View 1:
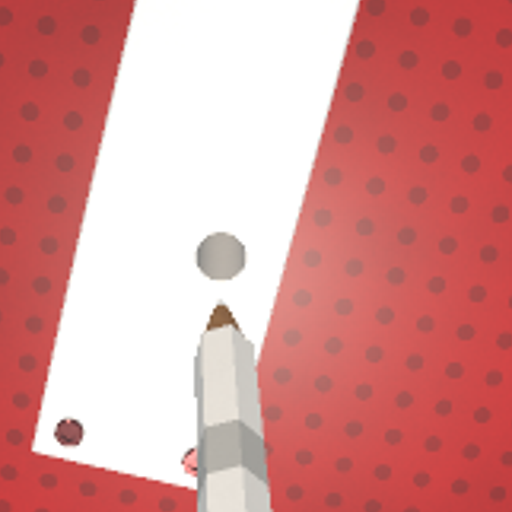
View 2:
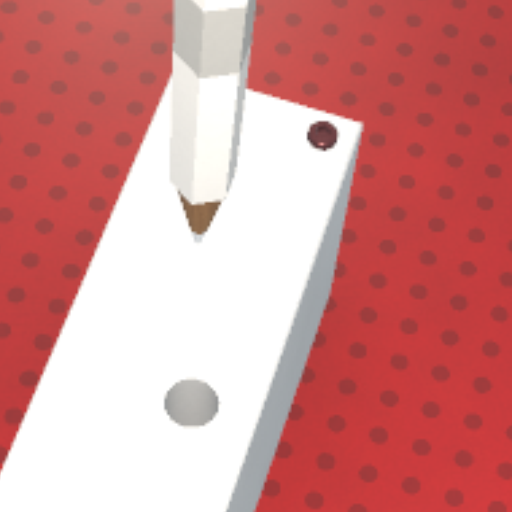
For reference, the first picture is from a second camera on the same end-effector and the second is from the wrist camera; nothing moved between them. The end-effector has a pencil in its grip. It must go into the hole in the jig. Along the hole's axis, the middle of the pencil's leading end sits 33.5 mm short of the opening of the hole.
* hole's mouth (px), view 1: x=221, y=256
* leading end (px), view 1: x=220, y=300
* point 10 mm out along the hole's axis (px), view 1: x=220, y=277
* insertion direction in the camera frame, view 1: [-0.04, -0.34, 0.94]
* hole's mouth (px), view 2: x=191, y=403
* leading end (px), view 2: x=197, y=240
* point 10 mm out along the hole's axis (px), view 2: x=192, y=369
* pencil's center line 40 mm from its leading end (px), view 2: x=213, y=27
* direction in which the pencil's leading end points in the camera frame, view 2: [-0.09, 0.23, 0.97]
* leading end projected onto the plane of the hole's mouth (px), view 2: x=195, y=374
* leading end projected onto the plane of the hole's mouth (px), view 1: x=222, y=227
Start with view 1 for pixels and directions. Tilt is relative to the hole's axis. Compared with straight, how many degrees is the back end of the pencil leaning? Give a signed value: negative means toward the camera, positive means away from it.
+6°
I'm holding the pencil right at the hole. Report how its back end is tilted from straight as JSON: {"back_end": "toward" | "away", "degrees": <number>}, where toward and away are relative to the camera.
{"back_end": "away", "degrees": 6}
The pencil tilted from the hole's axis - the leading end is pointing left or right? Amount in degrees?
left, 2°
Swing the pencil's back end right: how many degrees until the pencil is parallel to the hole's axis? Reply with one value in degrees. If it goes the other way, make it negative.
-2
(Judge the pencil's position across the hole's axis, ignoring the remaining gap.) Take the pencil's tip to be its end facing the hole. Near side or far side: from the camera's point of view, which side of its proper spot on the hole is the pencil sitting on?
Near side
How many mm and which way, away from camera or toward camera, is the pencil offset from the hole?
4.8 mm toward the camera.
